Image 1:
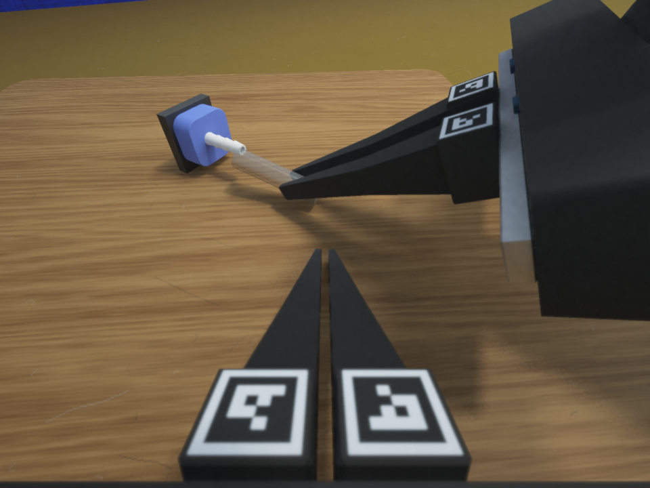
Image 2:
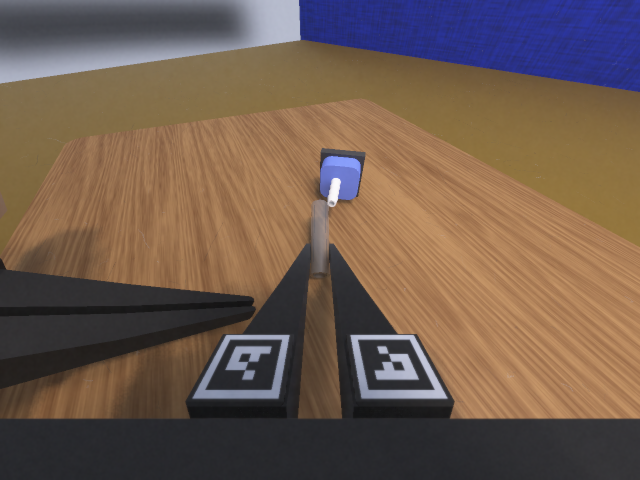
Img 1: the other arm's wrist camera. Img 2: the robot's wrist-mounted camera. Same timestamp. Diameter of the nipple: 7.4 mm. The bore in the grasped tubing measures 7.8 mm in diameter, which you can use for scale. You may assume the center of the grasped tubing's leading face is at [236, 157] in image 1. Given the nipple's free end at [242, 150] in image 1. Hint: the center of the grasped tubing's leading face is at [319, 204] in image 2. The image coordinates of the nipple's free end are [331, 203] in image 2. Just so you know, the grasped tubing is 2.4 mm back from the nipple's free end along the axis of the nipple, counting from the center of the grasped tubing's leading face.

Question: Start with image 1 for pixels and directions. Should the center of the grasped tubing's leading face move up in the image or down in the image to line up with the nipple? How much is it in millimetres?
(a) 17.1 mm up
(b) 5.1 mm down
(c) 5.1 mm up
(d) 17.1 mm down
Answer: c
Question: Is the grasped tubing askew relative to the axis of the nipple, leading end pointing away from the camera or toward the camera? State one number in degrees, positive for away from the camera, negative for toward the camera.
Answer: -16.3
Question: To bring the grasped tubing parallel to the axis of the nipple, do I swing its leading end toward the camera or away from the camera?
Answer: Away
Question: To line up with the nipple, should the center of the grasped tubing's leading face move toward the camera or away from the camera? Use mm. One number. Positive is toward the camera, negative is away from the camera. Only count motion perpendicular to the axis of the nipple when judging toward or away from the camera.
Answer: -5.8
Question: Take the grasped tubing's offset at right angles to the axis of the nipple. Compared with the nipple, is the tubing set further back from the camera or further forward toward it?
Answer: Further forward
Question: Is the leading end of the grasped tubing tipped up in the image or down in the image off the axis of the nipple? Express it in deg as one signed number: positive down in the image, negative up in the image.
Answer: -4.8
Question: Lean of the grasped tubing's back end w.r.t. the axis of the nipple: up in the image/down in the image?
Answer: Down
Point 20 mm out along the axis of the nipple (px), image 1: [270, 159]
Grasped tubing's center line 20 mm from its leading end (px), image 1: [269, 172]
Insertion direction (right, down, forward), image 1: [-0.87, -0.37, 0.34]
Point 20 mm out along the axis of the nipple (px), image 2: [327, 223]
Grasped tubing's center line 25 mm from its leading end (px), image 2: [319, 236]
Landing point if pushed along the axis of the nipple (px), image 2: [320, 202]
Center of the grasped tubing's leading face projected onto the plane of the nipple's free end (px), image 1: [233, 156]
